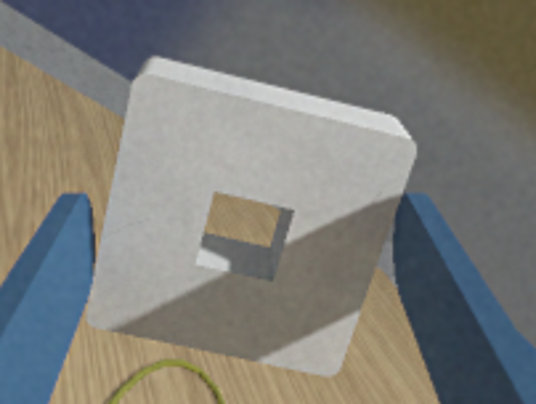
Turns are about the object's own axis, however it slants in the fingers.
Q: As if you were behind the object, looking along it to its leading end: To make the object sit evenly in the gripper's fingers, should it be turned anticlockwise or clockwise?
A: anticlockwise
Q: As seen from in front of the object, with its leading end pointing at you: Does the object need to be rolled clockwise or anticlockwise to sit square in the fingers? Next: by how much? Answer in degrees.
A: clockwise, 14 degrees
